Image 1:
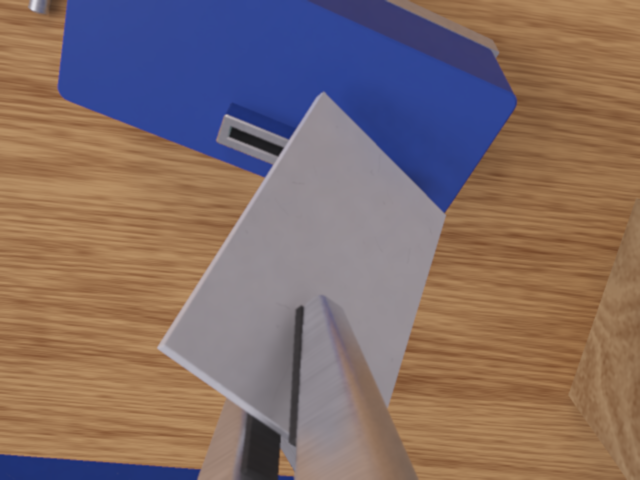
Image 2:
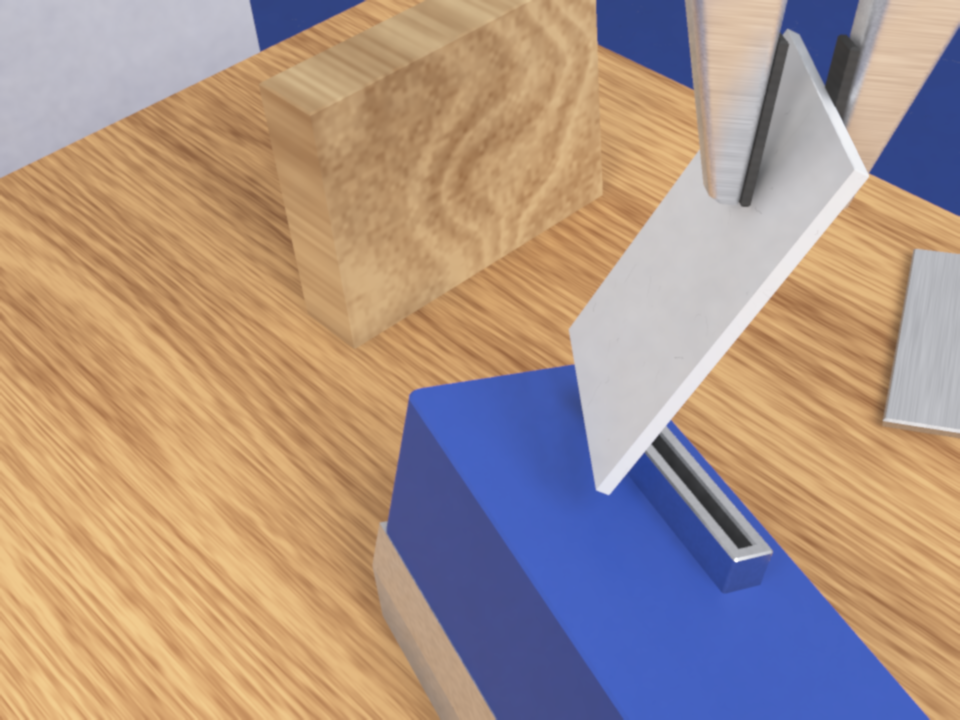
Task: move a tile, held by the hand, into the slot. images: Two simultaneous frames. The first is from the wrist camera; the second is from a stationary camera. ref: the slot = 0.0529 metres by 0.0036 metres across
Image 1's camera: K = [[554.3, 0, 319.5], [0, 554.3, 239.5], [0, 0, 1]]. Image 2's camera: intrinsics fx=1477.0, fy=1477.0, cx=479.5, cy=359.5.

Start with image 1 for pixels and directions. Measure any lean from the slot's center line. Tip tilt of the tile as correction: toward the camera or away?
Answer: As correction, the tip should be tilted 12.6° away from the camera.
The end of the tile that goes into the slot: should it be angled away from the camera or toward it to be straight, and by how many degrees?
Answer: Away from the camera, 12.6°
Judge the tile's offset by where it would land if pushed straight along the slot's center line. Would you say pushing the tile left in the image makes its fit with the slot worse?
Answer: No
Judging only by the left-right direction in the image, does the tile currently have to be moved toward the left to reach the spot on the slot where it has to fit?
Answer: Yes
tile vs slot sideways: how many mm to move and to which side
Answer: 21.0 mm, left
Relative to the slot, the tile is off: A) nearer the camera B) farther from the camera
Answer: A
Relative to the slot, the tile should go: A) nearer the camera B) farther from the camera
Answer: B
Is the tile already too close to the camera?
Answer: Yes
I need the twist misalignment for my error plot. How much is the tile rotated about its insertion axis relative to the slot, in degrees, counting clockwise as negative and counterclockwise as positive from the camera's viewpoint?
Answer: -21.5°
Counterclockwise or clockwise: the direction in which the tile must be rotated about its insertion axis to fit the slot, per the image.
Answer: counterclockwise
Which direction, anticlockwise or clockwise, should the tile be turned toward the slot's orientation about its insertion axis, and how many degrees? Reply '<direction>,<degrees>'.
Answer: anticlockwise,21.5
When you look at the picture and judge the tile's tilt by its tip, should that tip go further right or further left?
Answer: The tip should go further left.
